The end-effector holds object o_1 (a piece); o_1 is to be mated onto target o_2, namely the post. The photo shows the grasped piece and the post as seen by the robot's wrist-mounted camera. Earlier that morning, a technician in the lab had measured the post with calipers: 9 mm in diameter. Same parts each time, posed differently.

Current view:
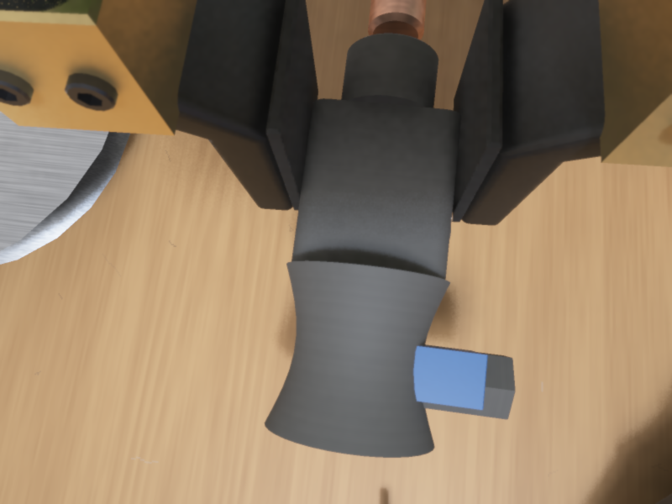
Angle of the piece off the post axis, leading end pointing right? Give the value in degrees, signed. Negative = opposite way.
1.3
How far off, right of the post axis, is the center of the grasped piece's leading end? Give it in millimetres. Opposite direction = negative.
-0.1
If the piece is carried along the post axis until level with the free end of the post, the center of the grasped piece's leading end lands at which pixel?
x=394, y=36

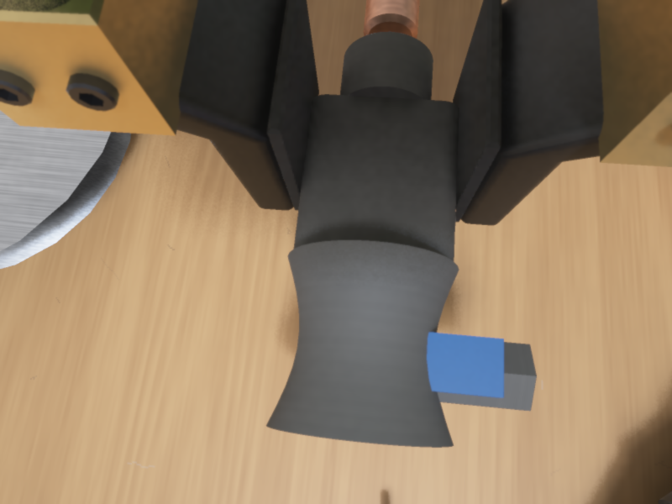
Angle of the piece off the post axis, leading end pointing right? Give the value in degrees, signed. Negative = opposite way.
0.0
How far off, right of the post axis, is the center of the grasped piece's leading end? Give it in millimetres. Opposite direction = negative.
0.0
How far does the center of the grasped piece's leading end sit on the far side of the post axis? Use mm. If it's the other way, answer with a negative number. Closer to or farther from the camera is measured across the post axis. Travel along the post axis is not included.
0.0
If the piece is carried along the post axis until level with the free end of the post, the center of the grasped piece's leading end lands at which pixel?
x=390, y=37
